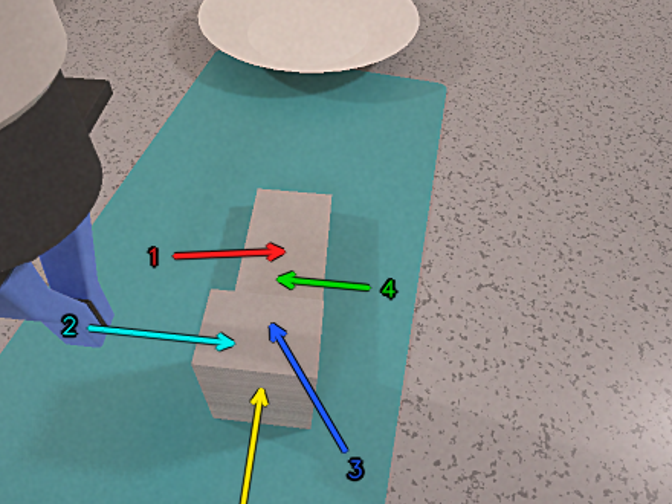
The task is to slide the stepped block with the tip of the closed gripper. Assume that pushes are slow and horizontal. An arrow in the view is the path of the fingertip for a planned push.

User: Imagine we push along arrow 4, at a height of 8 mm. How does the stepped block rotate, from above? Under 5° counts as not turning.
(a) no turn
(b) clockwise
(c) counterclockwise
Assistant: c
